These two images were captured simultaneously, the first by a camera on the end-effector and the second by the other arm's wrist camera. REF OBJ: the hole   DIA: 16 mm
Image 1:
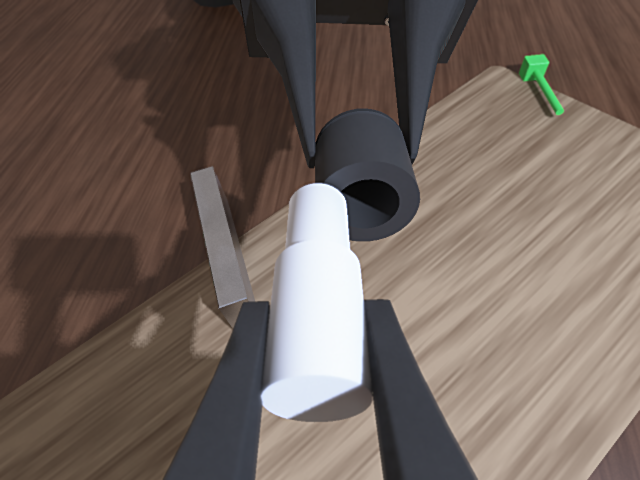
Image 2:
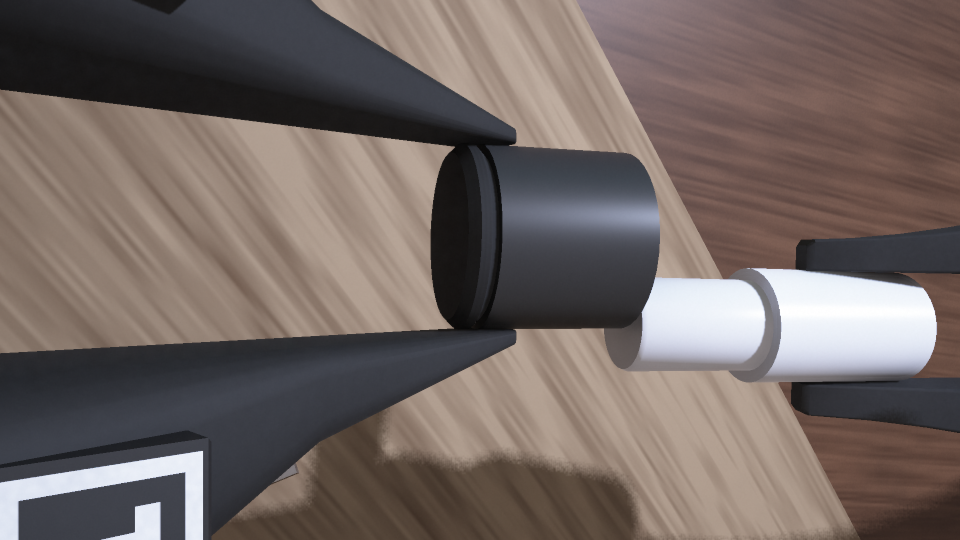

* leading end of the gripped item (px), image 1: (317, 205)
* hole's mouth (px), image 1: (367, 205)
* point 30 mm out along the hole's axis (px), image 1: (381, 305)
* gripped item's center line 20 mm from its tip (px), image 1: (317, 266)
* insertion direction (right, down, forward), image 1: [-0.01, -0.71, 0.70]
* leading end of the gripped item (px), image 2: (622, 323)
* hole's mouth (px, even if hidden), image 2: (617, 241)
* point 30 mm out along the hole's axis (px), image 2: (790, 246)
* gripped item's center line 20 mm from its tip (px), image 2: (740, 325)
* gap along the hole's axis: 1 mm
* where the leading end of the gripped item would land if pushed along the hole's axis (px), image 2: (616, 323)
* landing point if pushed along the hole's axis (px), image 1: (317, 203)
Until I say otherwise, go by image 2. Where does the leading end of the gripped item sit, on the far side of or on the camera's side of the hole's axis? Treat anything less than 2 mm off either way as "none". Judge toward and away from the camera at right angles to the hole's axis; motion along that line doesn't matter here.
none
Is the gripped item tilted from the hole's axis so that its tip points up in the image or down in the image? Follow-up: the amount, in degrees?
1° up
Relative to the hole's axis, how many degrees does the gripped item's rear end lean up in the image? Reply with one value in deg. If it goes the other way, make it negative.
-1
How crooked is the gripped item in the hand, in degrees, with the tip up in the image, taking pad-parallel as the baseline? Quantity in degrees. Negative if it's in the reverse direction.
1
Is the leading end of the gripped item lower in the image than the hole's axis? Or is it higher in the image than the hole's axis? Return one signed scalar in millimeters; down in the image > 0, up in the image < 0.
12
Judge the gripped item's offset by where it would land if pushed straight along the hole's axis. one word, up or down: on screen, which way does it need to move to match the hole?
up
